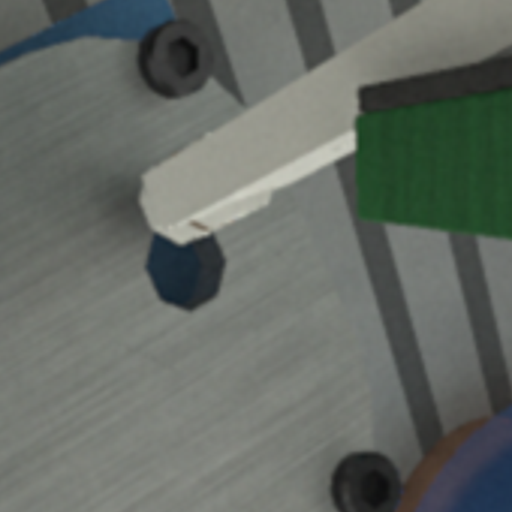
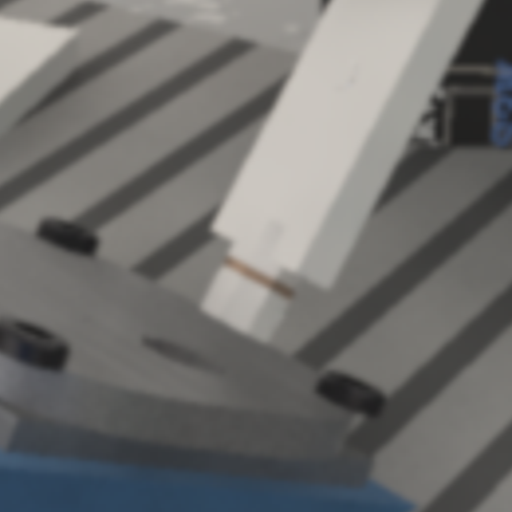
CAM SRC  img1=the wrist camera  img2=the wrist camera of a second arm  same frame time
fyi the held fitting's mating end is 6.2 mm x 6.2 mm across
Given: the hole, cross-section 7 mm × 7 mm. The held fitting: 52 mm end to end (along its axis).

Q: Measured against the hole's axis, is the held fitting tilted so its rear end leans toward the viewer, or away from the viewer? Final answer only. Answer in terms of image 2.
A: away
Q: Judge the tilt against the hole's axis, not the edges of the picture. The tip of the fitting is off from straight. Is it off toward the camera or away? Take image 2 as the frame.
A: toward
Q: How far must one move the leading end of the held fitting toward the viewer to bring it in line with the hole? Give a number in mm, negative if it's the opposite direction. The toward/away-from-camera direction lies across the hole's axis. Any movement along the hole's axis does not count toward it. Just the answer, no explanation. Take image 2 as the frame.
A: 4
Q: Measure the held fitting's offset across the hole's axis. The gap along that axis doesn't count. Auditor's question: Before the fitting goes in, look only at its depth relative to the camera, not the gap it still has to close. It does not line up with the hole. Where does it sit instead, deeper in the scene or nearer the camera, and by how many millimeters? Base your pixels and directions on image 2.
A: Deeper in the scene, 4 mm
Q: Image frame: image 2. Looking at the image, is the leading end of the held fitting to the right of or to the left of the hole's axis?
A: right
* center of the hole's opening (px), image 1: [186, 264]
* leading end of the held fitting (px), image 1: [177, 202]
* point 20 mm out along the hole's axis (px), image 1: [348, 242]
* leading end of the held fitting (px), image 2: [233, 326]
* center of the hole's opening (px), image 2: [181, 355]
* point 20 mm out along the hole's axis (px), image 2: [272, 122]
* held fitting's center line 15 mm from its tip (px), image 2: [319, 163]
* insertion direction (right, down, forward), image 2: [-0.35, 0.92, 0.19]
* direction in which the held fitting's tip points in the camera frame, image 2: [-0.46, 0.88, 0.06]
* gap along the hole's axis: 3 mm
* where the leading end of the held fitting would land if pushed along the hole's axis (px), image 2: [220, 360]
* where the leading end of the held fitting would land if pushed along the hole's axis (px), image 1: [155, 206]
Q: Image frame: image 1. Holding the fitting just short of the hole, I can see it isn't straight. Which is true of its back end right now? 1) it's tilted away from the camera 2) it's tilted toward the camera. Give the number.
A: 2
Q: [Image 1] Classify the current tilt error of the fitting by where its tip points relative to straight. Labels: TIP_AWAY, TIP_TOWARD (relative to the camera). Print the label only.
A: TIP_AWAY
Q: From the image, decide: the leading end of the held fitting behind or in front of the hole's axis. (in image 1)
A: in front
